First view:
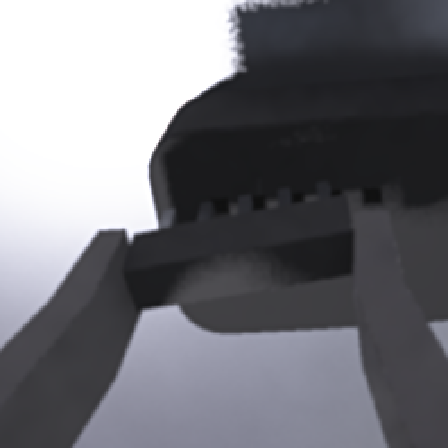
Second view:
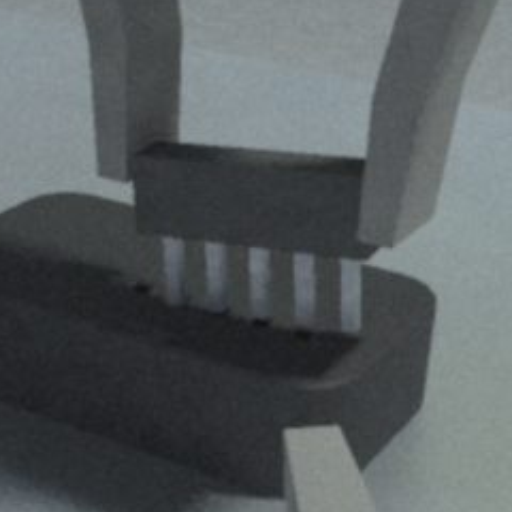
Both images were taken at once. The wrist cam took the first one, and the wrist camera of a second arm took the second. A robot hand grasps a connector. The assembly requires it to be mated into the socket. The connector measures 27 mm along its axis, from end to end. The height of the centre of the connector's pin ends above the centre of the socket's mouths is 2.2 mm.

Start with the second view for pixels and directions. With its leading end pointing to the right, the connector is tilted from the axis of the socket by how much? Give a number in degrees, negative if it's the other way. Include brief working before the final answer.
Leading end at [261, 315]
20 mm back along its center line: [257, 201]
If it were straight, that would be at [269, 203]
The difference has a component of 11.8 px to the left
At about 6.2 px/mm, that's 11.8 / 6.2 = 1.9 mm
Its rear end leans asin(1.9 / 20) = 5° that way, so its leading end points to the right
Answer: +5
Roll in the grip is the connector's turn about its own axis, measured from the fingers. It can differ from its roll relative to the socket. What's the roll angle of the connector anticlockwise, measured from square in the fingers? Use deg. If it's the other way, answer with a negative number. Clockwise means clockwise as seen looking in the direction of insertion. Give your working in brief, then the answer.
Across its leading end, its midline runs from [171, 302] to [357, 329]
Square in the fingers, that would run from [174, 300] to [354, 332]
So it's rolled about 4° anticlockwise
Answer: +4
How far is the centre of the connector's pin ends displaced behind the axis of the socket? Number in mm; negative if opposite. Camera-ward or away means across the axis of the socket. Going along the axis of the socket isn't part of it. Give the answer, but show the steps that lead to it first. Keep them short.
The second view: leading end at [261, 315], socket at [217, 308]
The first view: leading end at [245, 200], socket at [294, 202]
Let g be the gap along the axis, d the offset away from the second view's camera, and s the offset to the right in the second view
s ≈ 7.5 mm
In the second view it looks -0.9 mm out along the axis: 0.91 g + 0.43 d - 0.01 s = -0.9
In the first view it looks -9.9 mm across the axis (right is positive): 0.68 d - 0.73 s = -9.9
Solving: g = 2.2 mm, d = -6.5 mm
Answer: -6.5
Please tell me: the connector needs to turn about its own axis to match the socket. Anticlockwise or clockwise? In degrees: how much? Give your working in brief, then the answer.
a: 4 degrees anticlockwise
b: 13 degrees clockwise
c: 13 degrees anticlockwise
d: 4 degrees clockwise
Across its leading end, its midline runs from [171, 302] to [357, 329]
Matched to the socket, that would run from [174, 300] to [354, 332]
So it's rolled about 4° anticlockwise
Answer: d
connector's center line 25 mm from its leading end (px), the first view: [241, 265]
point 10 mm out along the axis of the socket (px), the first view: [290, 226]
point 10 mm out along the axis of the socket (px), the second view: [220, 255]
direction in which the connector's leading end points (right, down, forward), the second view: [0.06, 0.90, 0.43]
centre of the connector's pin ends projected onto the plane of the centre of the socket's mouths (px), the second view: [260, 327]
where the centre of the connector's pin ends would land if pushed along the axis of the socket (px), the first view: [247, 195]
